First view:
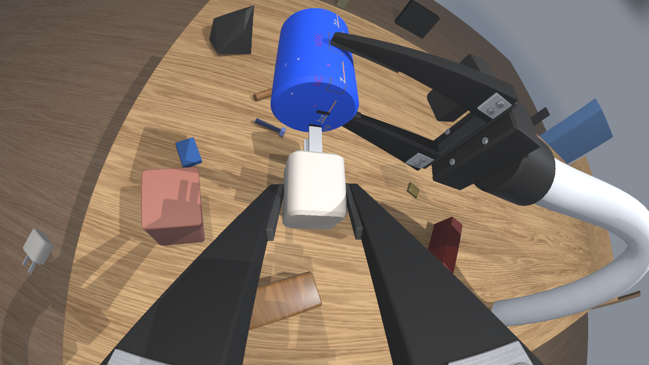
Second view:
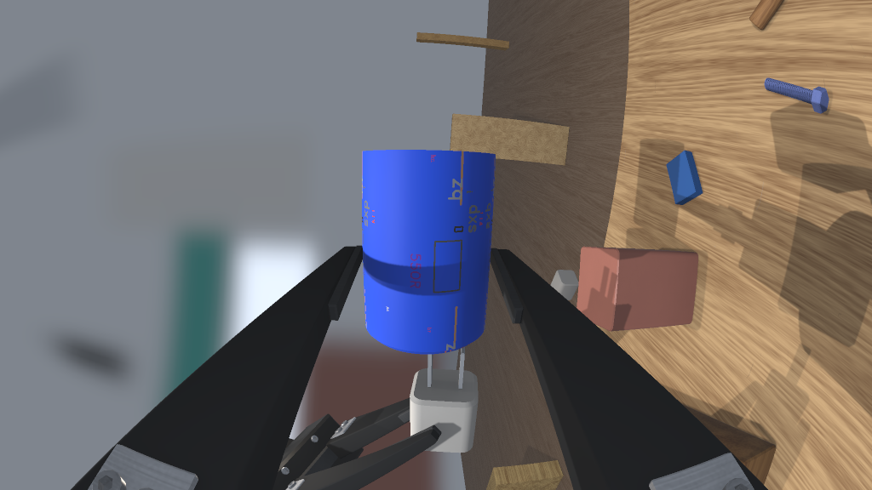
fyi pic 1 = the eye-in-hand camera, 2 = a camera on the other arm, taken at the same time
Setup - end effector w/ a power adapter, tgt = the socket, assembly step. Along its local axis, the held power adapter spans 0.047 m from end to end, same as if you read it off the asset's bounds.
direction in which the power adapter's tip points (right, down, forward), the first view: [-0.03, -0.92, 0.39]
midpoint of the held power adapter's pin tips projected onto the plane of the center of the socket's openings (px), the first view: [312, 120]
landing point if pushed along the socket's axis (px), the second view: [447, 328]
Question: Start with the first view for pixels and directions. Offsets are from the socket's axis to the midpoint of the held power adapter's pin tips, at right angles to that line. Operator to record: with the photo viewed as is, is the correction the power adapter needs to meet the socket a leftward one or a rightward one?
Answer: Rightward
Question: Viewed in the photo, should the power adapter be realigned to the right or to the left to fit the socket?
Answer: Right
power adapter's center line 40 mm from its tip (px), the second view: [443, 423]
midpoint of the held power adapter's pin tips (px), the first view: [312, 133]
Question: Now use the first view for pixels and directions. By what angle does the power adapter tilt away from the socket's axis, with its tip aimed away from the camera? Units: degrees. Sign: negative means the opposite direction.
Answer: 0.0
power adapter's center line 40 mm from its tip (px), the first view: [313, 207]
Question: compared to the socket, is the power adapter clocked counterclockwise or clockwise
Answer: counterclockwise
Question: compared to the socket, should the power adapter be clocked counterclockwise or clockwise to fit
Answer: clockwise
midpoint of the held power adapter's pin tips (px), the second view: [446, 348]
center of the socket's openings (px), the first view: [319, 119]
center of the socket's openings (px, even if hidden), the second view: [444, 332]
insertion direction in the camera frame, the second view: [0.03, -0.97, -0.23]
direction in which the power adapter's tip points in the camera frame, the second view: [0.03, -0.97, -0.23]
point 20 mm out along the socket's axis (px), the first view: [319, 151]
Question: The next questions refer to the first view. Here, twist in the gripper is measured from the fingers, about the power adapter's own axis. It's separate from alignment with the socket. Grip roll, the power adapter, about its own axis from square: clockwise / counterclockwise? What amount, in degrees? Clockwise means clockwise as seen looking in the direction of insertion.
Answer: clockwise, 13.2 deg
